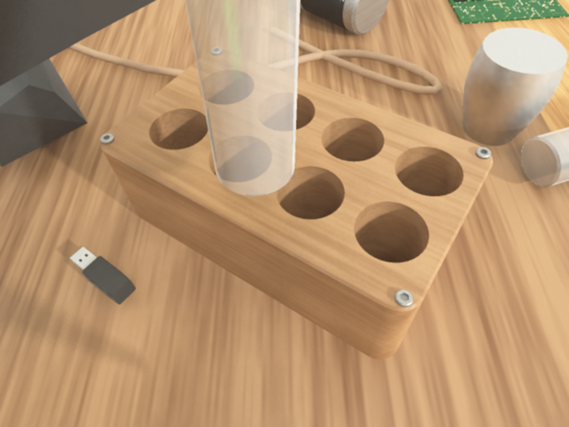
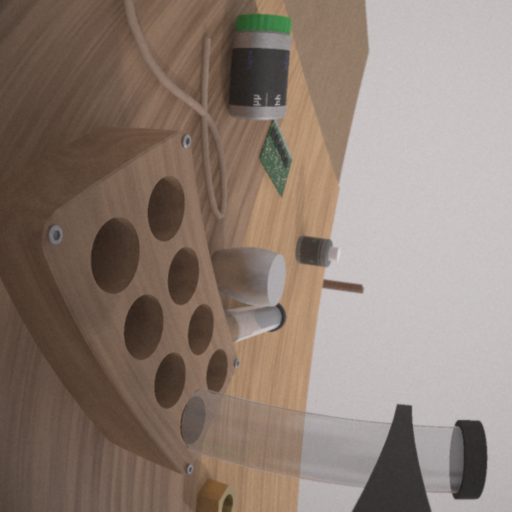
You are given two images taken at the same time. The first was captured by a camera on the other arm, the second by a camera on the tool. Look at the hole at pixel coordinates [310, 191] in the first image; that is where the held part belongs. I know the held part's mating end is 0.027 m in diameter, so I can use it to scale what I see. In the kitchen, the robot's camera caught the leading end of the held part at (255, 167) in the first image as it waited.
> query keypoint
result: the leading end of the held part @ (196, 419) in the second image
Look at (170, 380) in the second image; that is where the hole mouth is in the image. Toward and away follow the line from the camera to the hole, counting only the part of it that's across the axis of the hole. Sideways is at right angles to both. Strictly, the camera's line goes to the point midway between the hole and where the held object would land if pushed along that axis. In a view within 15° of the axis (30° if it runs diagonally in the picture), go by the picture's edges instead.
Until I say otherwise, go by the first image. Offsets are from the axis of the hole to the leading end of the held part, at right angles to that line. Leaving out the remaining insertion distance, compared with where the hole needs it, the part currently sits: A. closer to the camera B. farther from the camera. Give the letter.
A
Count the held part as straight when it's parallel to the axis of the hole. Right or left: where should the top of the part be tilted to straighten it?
left
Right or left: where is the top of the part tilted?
right
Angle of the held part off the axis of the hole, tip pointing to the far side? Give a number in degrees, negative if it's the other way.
-0.9
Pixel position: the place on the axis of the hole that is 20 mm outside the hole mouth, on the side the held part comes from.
(310, 157)
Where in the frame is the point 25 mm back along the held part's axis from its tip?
(250, 109)
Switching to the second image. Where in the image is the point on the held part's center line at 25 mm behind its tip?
(253, 435)
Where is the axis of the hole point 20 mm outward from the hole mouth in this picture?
(206, 392)
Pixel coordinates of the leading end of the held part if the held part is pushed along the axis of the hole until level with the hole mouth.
(143, 399)
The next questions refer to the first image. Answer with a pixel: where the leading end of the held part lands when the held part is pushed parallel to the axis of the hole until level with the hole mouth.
(261, 213)
